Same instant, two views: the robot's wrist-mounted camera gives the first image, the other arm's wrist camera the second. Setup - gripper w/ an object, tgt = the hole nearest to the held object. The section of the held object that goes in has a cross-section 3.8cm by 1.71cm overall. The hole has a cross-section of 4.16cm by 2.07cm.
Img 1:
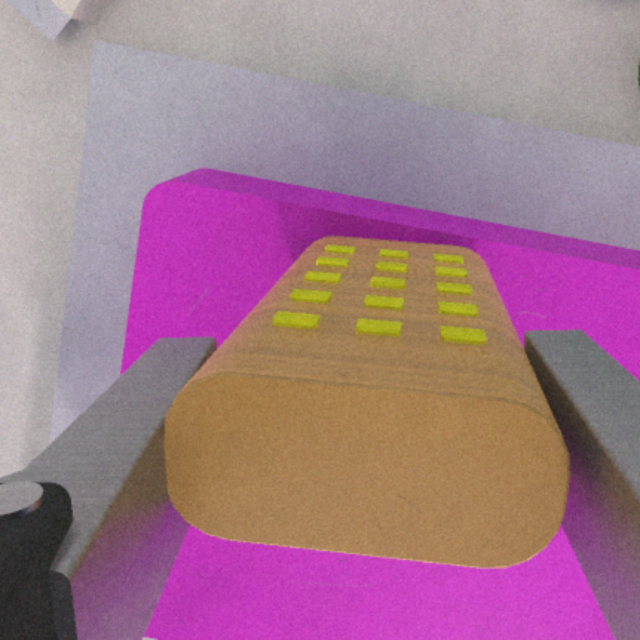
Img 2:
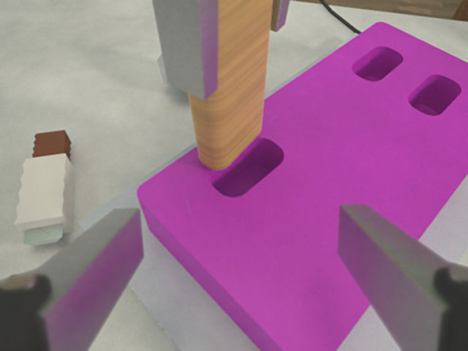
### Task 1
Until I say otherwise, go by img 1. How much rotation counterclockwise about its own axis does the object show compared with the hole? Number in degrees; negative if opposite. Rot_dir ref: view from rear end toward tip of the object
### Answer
6.8
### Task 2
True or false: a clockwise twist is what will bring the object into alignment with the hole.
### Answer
True
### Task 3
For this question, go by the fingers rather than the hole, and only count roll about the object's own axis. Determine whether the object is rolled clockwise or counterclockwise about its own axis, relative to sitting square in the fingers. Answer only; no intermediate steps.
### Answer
clockwise
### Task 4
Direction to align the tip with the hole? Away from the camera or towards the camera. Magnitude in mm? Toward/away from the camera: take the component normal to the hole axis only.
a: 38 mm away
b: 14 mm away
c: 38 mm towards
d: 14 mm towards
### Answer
b
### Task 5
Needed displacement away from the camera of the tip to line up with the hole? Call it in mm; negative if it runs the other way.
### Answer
14
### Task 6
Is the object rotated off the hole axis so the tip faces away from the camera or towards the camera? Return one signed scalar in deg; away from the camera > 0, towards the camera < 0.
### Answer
1.3
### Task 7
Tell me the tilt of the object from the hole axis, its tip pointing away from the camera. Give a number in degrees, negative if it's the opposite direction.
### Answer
1.3
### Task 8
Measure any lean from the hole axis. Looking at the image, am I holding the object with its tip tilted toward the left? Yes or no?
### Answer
No
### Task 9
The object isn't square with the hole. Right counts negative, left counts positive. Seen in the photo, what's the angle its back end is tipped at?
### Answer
4.2°
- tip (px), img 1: [393, 282]
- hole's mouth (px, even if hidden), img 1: [366, 344]
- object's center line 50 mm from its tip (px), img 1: [380, 360]
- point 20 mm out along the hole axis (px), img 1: [366, 378]
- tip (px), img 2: [230, 141]
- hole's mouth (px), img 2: [247, 165]
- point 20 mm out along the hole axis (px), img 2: [251, 138]
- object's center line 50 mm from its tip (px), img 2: [228, 59]
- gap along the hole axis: 3 mm
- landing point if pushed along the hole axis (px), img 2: [230, 145]
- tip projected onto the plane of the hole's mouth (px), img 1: [393, 278]
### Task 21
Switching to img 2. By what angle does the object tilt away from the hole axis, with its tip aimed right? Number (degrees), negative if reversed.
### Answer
3.0
